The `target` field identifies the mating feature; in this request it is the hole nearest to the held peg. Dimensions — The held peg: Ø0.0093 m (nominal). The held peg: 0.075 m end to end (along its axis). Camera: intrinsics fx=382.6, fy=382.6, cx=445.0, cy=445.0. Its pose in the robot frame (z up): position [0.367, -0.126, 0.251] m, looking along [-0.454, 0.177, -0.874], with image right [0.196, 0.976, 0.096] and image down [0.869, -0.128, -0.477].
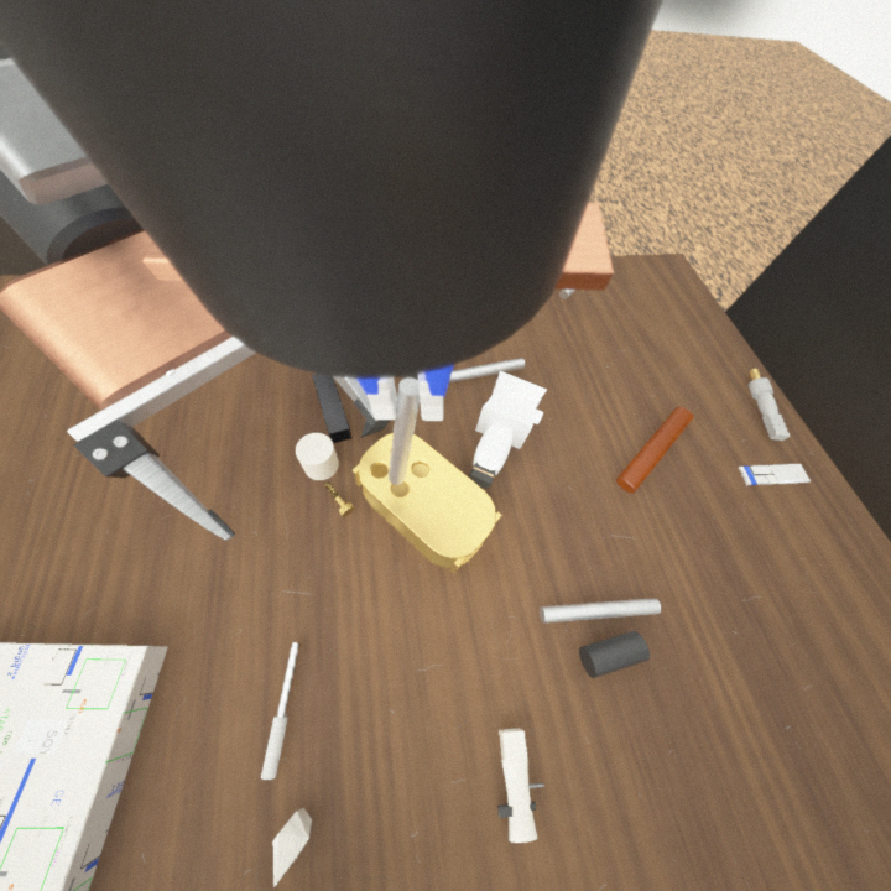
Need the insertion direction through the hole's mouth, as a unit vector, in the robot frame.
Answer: [0.00, 0.00, -1.00]

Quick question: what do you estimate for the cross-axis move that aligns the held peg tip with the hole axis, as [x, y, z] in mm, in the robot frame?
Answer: [-2.3, 2.3, 0.0]

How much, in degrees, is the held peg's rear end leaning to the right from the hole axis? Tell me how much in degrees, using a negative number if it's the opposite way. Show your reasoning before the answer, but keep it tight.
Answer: Bottom at (396, 477)
50 mm back along its center line: (404, 423)
If it were straight, that would be at (394, 432)
The difference has a component of 10.5 px to the right
At about 2.25 px/mm, that's 10.5 / 2.25 = 4.7 mm
Its rear end leans asin(4.7 / 50) = 5° that way, so its bottom points to the left
Answer: 5

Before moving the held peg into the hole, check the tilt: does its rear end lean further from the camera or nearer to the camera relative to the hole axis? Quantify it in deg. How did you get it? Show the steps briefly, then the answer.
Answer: Bottom at (396, 477)
50 mm back along its center line: (404, 423)
If it were straight, that would be at (394, 432)
The difference has a component of 8.6 px further from the camera
At about 1.91 px/mm, that's 8.6 / 1.91 = 4.5 mm
Its rear end leans asin(4.5 / 50) = 5° that way, so its bottom points nearer to the camera
Answer: further, 5 degrees

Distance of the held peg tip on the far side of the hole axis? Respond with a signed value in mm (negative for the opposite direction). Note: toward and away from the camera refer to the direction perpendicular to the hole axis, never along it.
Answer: -2.6

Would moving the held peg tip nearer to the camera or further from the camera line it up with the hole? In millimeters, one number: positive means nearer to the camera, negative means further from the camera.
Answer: -2.6

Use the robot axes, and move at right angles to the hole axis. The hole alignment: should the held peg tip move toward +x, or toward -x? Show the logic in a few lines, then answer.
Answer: Move to the right ≈ 2.0 mm, along [0.11, 0.99, 0.00]
Move further from the camera ≈ 2.6 mm, along [-0.99, 0.11, 0.00]
x: 2.0 × 0.11 + 2.6 × -0.99 = -2.4 mm
Answer: -x

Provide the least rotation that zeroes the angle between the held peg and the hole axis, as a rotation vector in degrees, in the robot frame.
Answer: [6, 5, 0]
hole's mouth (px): (400, 488)
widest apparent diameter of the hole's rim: 18 px
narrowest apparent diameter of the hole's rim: 16 px
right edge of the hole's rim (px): (409, 487)
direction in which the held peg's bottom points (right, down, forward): [-0.18, 0.55, 0.81]
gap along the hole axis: 22.4 mm
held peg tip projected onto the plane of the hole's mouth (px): (397, 492)
